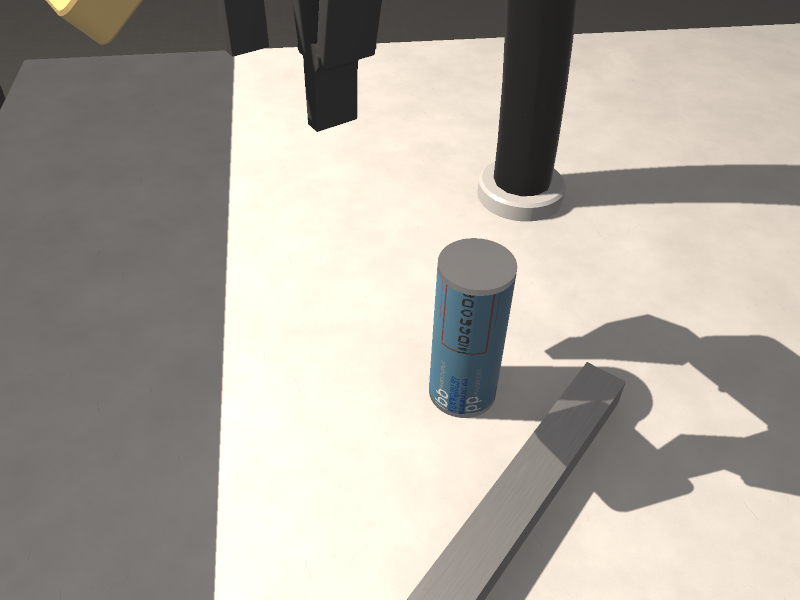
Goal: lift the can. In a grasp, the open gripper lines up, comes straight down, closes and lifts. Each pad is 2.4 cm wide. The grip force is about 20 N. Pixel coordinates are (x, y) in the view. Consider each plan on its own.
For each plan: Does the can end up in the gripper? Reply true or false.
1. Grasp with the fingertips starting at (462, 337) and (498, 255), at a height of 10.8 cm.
true
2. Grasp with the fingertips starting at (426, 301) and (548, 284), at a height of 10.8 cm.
true
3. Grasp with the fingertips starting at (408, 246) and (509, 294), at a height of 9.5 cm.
false
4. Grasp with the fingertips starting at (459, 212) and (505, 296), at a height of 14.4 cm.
false
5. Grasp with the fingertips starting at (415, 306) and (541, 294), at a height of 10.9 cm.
true
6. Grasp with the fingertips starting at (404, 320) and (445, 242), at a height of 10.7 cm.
false
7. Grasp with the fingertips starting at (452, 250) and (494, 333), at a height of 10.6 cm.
true
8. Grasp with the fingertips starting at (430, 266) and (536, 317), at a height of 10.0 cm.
true
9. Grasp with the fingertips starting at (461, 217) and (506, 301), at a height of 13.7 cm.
false
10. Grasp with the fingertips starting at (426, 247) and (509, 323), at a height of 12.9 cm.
true
